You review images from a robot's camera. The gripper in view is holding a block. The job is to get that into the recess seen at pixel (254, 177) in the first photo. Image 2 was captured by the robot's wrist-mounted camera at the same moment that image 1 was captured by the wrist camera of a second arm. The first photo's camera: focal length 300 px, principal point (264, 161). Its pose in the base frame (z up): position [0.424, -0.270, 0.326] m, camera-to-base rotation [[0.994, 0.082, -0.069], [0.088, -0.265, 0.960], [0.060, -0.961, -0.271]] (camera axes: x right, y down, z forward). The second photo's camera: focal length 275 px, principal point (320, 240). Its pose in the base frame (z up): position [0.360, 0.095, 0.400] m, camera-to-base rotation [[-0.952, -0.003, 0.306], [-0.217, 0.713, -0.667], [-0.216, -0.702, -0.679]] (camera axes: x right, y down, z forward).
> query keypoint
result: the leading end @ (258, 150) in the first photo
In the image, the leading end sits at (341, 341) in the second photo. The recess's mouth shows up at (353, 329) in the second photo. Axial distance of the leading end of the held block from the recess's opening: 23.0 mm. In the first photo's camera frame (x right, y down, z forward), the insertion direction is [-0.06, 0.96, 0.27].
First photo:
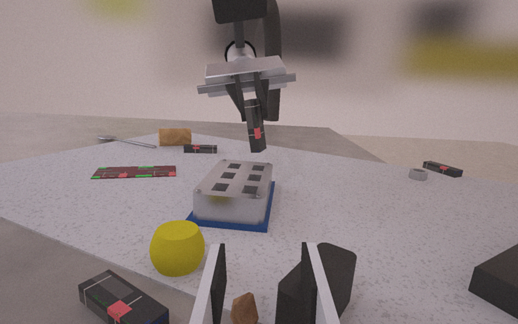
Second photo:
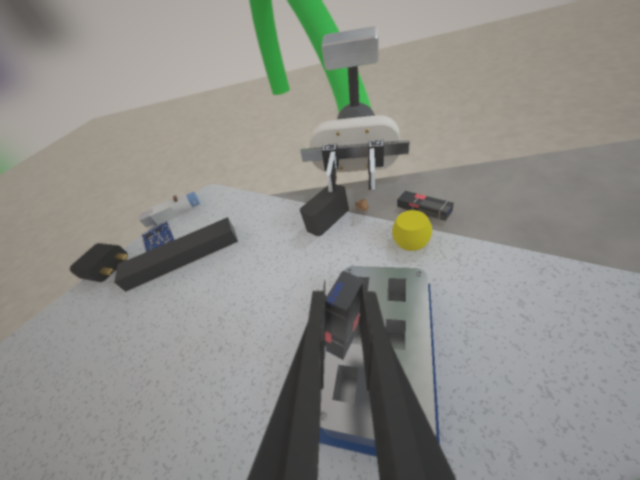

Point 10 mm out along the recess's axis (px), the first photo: (255, 168)
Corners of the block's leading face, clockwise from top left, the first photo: (250, 153), (257, 148), (266, 148), (260, 152)
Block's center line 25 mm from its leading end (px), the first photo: (255, 126)
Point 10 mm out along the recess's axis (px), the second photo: (351, 321)
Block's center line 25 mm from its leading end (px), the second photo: (342, 320)
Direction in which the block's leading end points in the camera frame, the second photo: [0.03, 0.69, 0.73]
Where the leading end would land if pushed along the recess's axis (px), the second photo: (347, 358)
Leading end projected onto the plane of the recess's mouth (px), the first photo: (257, 171)

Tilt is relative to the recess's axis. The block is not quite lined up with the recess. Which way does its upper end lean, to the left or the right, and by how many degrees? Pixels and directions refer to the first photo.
To the left, 11°

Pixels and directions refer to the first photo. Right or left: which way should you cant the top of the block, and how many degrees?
Right, 11 degrees

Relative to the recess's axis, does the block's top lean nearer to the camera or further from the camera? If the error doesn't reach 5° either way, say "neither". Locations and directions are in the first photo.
neither

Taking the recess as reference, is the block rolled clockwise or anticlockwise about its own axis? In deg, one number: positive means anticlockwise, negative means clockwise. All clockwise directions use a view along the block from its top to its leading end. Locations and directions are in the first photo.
-17

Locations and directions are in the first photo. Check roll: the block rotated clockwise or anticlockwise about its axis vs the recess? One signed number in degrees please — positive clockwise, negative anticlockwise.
17

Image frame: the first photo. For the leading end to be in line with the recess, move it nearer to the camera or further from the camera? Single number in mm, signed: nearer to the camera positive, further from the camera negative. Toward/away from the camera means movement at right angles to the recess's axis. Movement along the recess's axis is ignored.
19.3

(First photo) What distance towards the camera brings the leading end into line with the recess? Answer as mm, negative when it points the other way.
19.3

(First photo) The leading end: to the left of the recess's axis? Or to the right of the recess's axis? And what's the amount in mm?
2.9 mm right

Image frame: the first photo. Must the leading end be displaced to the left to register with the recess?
Yes

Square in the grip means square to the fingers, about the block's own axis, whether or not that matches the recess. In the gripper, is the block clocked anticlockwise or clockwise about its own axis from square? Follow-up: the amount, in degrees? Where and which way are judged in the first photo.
27° clockwise

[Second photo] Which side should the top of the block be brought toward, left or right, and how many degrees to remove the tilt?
Left, 10°
